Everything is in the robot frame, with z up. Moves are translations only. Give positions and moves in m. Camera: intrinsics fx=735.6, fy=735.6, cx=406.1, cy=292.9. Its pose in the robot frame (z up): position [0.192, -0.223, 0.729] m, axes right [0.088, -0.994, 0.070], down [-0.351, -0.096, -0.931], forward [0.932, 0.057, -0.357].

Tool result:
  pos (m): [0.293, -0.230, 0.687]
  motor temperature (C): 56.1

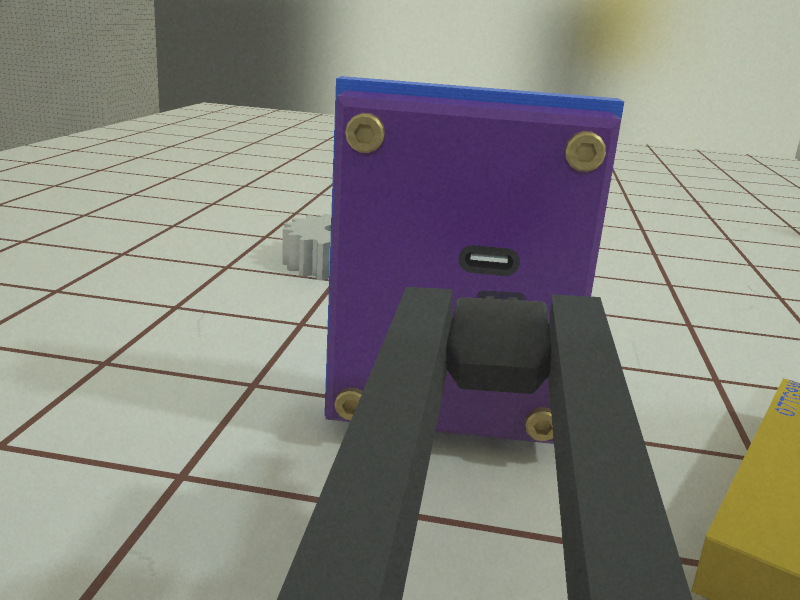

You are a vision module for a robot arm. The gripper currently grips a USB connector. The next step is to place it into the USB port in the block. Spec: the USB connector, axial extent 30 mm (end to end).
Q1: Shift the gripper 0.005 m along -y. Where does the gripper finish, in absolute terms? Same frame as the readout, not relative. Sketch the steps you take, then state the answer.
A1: Now at [0.293, -0.230, 0.687]
Move by [0.000, -0.005, 0.000]
x: 0.293 + 0.000 = 0.293
y: -0.230 - 0.005 = -0.235
z: 0.687 + 0.000 = 0.687
Final answer: [0.293, -0.235, 0.687]
